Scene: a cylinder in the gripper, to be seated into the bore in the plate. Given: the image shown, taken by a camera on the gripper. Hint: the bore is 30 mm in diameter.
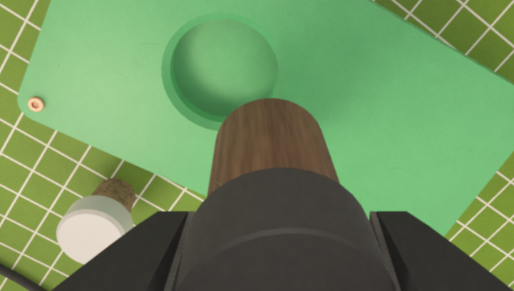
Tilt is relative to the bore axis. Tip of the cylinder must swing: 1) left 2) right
2
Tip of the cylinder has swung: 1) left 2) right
1
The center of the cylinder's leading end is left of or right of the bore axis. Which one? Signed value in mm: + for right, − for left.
14
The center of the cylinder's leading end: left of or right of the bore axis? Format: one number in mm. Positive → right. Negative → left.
14
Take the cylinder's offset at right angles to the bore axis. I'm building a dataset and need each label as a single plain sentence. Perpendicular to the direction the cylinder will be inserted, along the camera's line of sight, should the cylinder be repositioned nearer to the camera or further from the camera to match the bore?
It should be repositioned nearer to the camera.
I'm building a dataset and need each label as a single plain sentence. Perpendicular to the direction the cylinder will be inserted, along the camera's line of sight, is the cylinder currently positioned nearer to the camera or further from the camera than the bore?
It is positioned further from the camera.
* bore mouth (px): [223, 75]
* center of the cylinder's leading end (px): [270, 149]
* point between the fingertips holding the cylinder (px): [282, 224]
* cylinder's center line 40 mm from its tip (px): [280, 256]
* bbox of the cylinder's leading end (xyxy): [214, 98, 324, 196]
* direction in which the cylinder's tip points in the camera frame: [-0.07, -0.39, 0.92]
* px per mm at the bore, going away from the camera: 3.5
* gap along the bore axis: 21 mm
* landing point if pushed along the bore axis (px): [270, 117]
